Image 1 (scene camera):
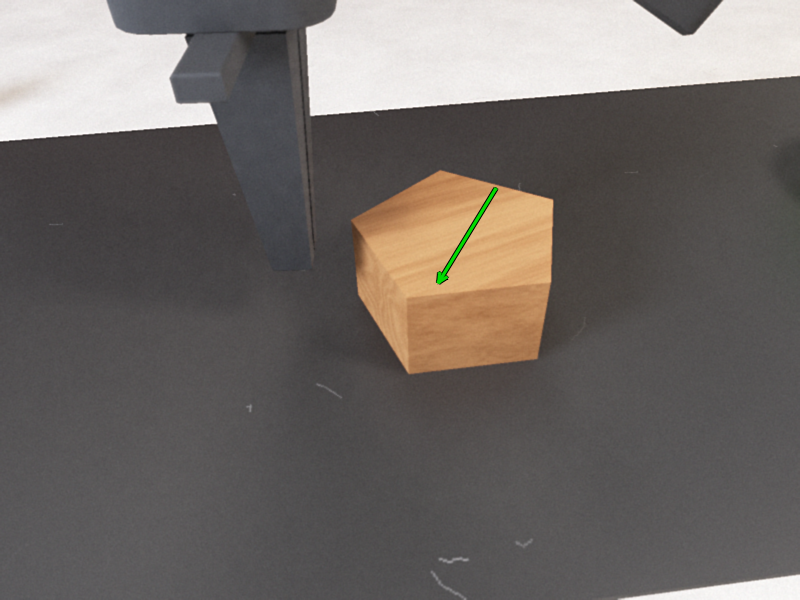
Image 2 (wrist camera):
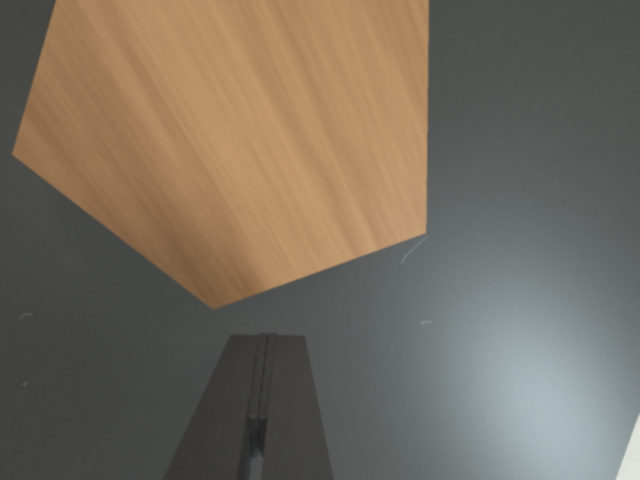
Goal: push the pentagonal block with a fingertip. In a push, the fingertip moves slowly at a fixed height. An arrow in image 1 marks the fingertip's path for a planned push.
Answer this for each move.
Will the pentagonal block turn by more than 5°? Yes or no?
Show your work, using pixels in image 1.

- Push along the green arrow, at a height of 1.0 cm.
Center of mass: (457, 269)
Path: (495, 188) to (438, 282)
Looking along the push, its line passes 0.7 cm right of the center of mass.
Pushing on the right turns it counterclockwise.
Answer: Yes
